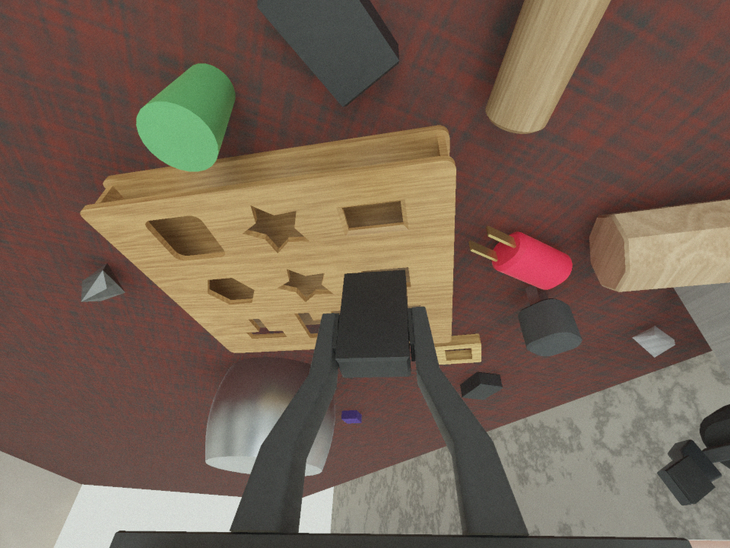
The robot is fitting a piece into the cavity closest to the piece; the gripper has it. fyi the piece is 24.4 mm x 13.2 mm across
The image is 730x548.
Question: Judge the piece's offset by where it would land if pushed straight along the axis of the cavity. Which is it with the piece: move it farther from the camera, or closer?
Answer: Move it closer to the camera, 10 mm.
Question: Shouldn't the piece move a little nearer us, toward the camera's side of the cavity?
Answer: Yes
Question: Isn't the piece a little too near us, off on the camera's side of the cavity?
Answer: No
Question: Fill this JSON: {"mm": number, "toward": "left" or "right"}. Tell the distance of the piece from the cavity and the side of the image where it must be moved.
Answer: {"mm": 2, "toward": "left"}
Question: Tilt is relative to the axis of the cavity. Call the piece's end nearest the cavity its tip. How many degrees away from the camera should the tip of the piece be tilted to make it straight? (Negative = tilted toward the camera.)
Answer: -4°
